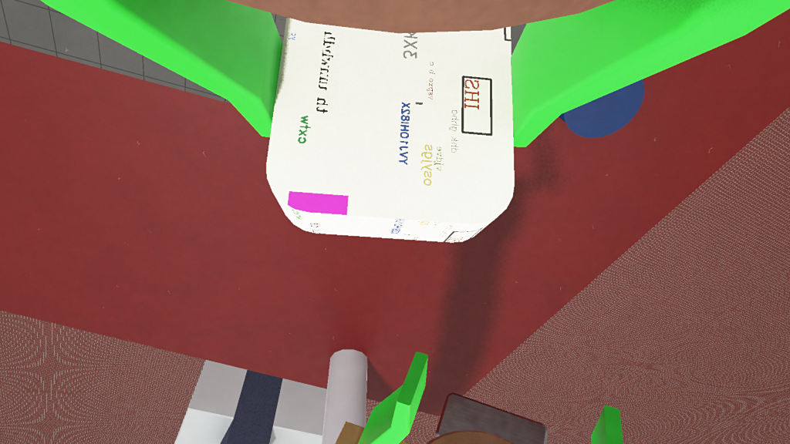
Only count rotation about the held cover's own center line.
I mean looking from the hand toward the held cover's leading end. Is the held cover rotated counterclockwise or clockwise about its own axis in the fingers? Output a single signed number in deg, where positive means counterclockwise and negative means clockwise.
-1

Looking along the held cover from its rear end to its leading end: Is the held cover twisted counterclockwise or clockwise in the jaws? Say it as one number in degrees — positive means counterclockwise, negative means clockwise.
-1

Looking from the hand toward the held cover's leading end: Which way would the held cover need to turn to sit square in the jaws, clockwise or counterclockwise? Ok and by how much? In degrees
counterclockwise, 1°

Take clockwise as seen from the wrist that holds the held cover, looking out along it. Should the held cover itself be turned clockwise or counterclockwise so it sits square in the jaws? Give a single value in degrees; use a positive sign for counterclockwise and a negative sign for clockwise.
1
